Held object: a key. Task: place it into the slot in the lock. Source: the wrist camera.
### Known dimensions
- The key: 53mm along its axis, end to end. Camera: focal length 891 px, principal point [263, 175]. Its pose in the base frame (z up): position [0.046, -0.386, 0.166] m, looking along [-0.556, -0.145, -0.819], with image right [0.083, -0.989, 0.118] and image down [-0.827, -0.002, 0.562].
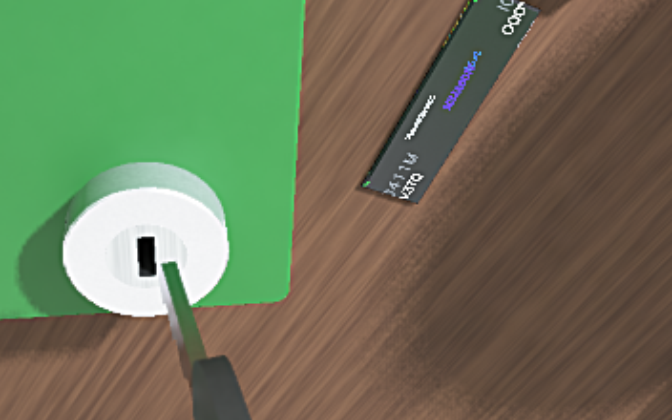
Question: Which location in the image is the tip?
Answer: [165, 270]
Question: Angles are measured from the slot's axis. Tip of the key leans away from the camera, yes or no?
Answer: Yes
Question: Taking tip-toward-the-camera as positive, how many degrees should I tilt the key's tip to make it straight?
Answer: 1.6 degrees
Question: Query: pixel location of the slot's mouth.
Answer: [146, 256]
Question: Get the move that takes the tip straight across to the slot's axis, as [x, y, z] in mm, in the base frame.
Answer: [-10.2, 2.6, 0.0]
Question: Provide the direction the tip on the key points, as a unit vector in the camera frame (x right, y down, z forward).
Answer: [-0.28, -0.53, 0.80]
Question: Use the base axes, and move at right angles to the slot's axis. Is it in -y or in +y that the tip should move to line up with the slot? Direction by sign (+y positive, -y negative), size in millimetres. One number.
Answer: 2.6
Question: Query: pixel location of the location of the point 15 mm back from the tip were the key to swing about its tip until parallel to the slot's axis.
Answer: [168, 341]
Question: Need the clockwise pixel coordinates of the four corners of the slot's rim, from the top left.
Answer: [136, 237], [154, 236], [156, 276], [138, 277]
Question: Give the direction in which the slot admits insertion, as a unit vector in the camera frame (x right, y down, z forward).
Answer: [-0.12, -0.56, 0.82]
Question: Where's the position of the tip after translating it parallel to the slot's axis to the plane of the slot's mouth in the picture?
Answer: [162, 209]
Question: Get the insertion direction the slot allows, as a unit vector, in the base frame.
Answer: [0.00, 0.00, -1.00]
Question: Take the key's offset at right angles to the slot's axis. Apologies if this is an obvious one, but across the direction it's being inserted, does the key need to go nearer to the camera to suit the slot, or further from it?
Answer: further
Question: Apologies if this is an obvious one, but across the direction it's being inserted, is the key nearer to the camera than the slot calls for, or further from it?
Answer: nearer
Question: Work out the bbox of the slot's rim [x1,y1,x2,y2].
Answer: [136, 236, 156, 277]
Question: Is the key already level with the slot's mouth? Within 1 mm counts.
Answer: no
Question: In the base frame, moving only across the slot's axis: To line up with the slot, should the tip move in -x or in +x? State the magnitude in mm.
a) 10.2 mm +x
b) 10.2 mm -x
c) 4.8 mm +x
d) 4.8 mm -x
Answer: b
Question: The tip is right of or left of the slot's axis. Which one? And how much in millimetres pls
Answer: right, 2.9 mm
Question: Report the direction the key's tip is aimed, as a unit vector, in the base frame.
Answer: [-0.03, 0.16, -0.99]
